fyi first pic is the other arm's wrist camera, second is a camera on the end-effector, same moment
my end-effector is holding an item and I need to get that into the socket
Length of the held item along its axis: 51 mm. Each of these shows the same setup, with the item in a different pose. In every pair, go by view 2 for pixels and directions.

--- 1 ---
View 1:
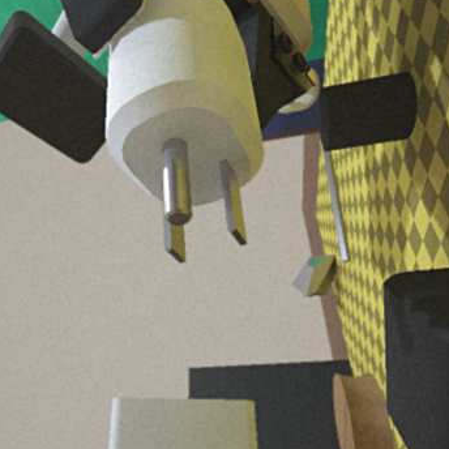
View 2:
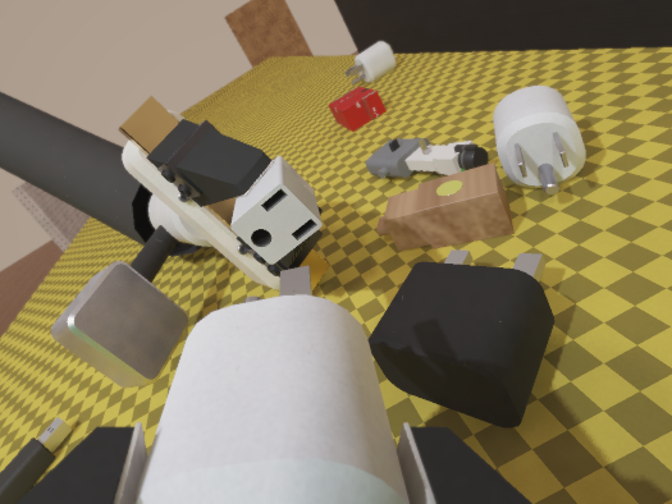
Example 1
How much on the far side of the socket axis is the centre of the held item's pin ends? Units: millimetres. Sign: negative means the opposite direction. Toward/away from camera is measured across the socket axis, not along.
2.2
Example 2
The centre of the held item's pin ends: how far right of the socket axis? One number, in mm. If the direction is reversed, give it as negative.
0.5
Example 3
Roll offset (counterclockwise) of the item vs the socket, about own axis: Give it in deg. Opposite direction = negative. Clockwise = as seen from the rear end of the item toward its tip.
-28
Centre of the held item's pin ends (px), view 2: (279, 298)
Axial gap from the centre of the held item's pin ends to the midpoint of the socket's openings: 30.0 mm

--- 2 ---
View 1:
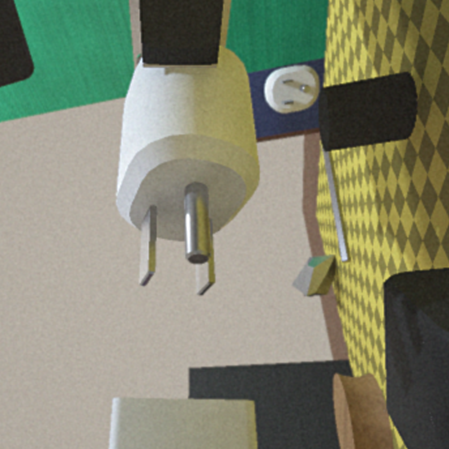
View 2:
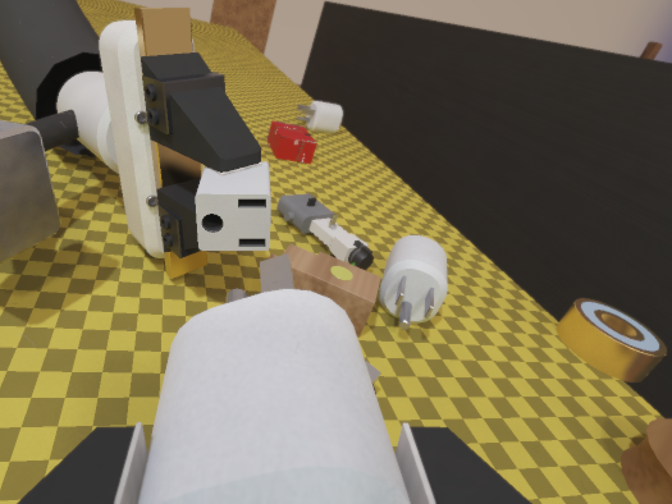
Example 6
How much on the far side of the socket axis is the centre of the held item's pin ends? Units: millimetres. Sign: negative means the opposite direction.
0.6
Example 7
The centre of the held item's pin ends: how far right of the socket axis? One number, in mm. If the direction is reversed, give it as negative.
7.8
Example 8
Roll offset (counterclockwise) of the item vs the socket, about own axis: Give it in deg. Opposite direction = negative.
20
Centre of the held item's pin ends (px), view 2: (261, 288)
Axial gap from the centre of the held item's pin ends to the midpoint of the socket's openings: 26.9 mm

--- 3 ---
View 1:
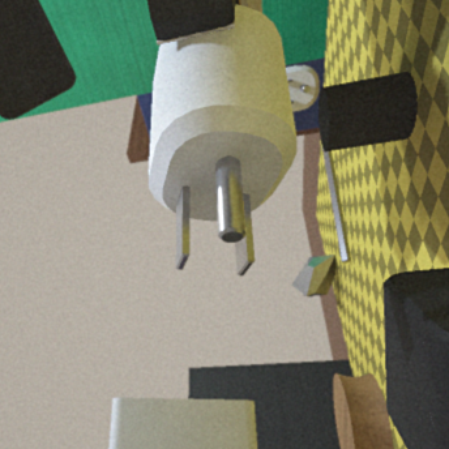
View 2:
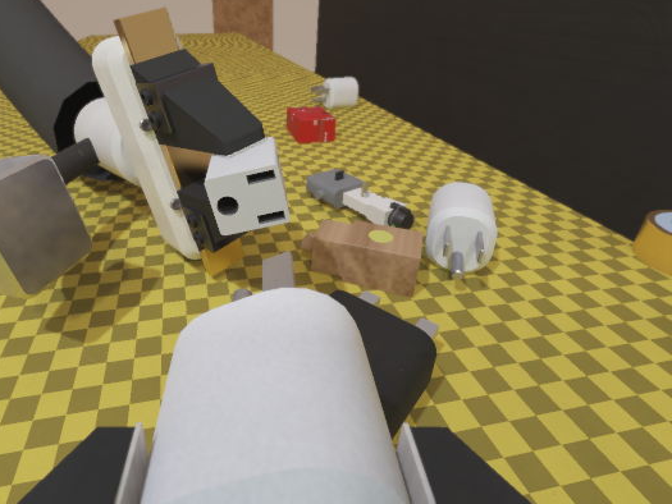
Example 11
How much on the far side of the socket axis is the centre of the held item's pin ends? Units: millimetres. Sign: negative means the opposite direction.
6.6
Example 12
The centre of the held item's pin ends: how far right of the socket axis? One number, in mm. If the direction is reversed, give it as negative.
4.5
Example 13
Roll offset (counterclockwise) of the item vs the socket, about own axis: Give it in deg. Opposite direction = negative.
10
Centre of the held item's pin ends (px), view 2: (266, 286)
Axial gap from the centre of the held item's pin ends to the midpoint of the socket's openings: 28.7 mm

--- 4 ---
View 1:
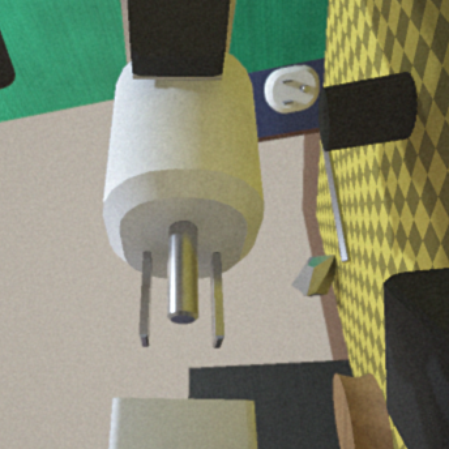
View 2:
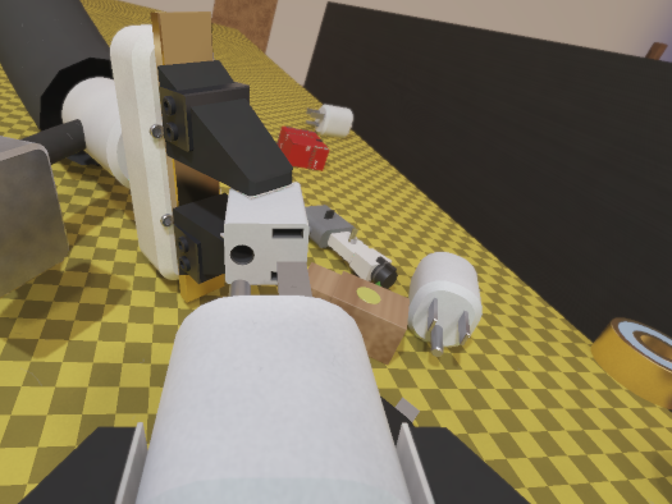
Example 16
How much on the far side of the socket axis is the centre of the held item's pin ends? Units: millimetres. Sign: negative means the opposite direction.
0.0
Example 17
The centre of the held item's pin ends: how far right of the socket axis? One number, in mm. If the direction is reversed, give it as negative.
0.0
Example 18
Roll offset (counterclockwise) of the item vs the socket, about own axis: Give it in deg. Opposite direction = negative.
0
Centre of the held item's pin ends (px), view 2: (266, 286)
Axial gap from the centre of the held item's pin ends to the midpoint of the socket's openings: 12.3 mm

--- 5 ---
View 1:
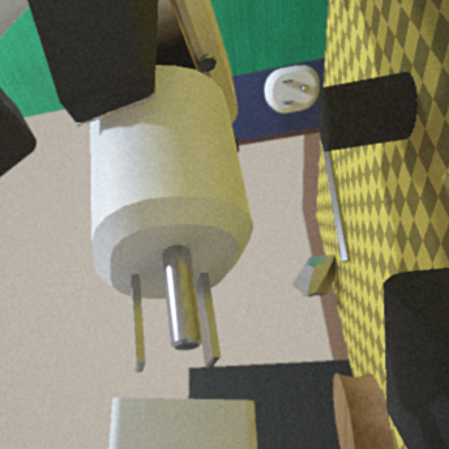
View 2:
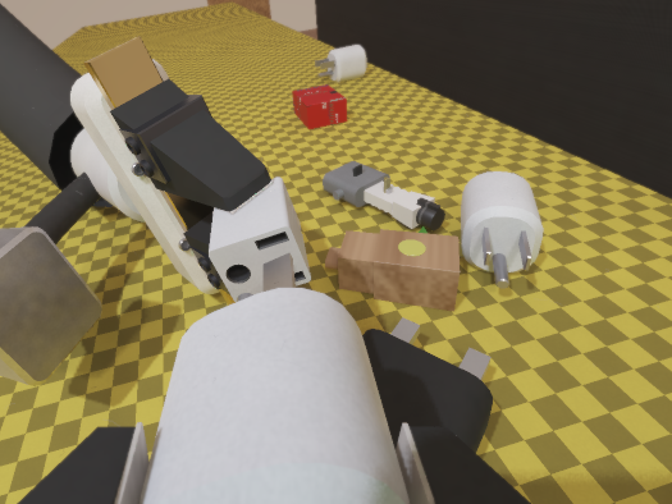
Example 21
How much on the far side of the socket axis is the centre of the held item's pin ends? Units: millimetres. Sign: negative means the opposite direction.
-0.6
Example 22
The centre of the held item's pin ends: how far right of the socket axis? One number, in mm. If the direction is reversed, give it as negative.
1.8
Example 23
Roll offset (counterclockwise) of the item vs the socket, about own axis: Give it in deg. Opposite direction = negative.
7
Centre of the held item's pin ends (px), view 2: (270, 290)
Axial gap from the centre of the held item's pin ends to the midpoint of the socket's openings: 8.7 mm

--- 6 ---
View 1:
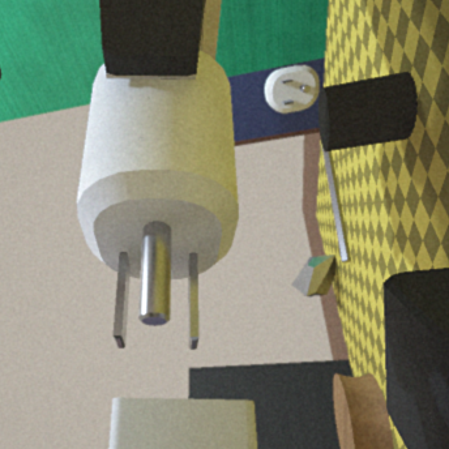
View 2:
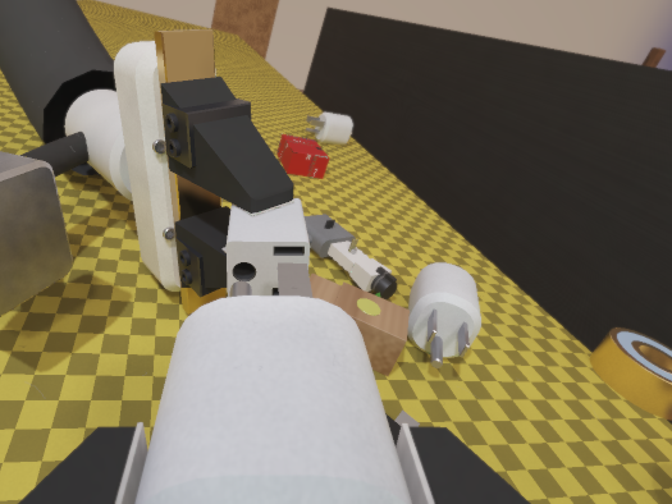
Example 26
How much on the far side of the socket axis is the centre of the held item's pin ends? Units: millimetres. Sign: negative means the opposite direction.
-4.2
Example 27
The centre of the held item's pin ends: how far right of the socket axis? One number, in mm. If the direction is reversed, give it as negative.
-0.1
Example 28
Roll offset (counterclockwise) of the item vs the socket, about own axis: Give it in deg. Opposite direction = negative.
0
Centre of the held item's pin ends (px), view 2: (267, 288)
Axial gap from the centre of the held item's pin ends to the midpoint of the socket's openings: 11.8 mm
